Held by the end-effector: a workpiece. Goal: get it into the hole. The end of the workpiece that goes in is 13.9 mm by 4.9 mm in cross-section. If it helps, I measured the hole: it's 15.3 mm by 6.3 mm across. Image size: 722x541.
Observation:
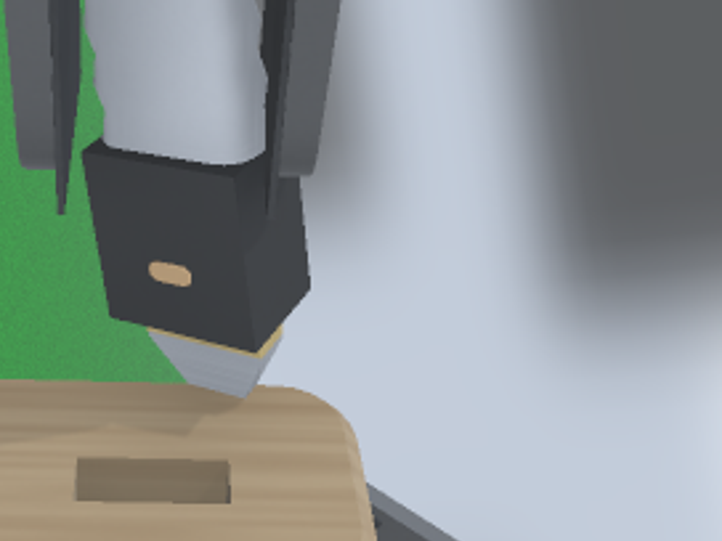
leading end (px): (222, 384)
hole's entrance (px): (152, 480)
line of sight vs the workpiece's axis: 53.5°
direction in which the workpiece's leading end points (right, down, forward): [0.12, 0.92, 0.38]
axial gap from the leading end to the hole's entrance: 1 mm
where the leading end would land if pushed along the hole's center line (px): (221, 389)
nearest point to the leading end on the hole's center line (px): (152, 473)
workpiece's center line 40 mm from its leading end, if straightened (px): (243, 45)

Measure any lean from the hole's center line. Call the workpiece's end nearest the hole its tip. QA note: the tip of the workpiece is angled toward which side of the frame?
Right

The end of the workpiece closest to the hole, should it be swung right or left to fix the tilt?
It should be swung left.

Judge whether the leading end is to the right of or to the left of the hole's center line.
right

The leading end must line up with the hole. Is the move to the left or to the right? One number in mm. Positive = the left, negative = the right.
7

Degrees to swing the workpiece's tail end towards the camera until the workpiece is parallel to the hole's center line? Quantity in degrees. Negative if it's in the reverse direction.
0.5

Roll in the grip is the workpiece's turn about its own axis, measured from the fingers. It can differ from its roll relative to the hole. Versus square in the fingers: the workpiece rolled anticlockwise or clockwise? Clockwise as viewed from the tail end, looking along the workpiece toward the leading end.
clockwise

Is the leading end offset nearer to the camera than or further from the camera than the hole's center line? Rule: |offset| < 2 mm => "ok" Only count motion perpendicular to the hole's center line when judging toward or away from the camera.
further

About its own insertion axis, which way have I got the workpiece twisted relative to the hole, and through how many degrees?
Clockwise, through 32.1 degrees.

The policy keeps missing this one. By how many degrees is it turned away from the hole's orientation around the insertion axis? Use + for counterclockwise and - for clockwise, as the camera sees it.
-32.1°
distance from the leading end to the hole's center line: 16 mm
